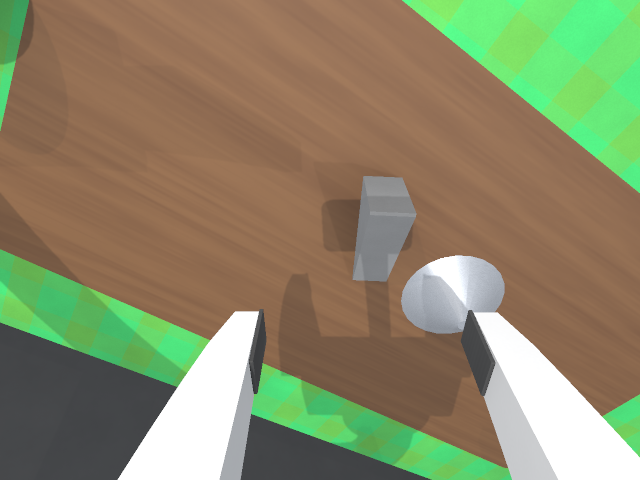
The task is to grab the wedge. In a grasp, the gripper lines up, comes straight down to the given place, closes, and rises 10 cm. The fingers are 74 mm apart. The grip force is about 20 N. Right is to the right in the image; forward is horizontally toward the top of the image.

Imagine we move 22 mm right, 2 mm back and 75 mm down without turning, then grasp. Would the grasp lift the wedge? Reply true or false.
true
